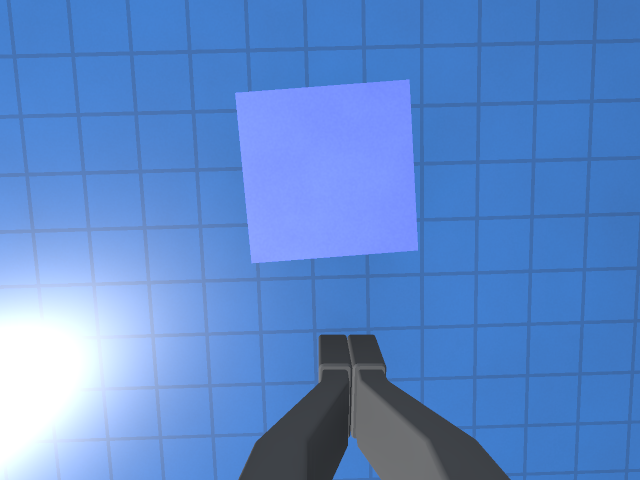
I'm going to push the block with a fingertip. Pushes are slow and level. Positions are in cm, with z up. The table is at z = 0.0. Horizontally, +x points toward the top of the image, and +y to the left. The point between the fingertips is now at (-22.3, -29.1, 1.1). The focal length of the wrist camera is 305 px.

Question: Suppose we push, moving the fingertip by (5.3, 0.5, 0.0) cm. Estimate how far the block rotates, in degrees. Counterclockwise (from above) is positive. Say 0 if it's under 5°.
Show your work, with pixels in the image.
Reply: The push goes from (346, 367) to (331, 213).
In the image, it goes mostly up.
The center of mass is at (327, 178).
The push's line passes through the center of mass.
Pushing up, through the center of mass, slides it with almost no turn.
Answer: 0

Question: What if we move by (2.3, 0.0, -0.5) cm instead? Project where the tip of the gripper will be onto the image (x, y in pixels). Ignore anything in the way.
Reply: (345, 296)
